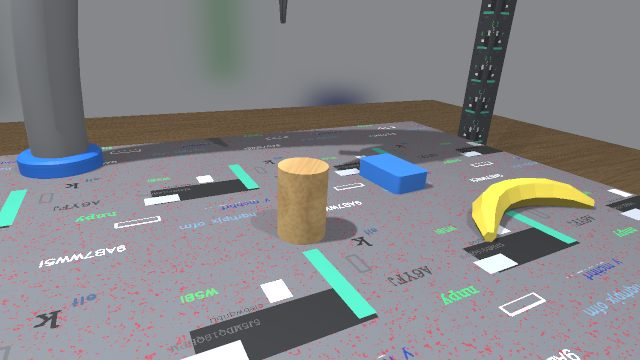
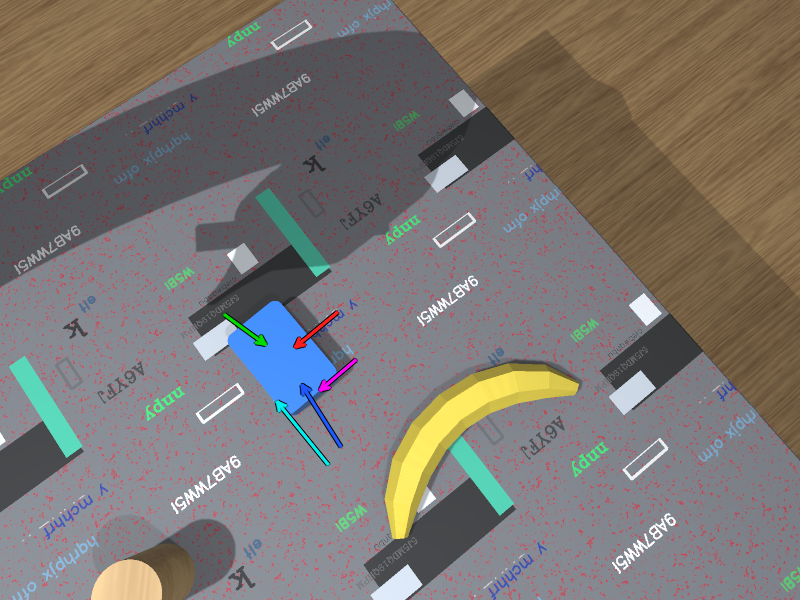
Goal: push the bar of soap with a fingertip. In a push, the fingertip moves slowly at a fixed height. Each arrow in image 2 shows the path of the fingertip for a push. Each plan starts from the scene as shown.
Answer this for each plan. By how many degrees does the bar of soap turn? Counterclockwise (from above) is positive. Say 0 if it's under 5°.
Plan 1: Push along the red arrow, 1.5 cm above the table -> 0
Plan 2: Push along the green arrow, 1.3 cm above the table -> 0
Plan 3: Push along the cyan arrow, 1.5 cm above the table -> -10
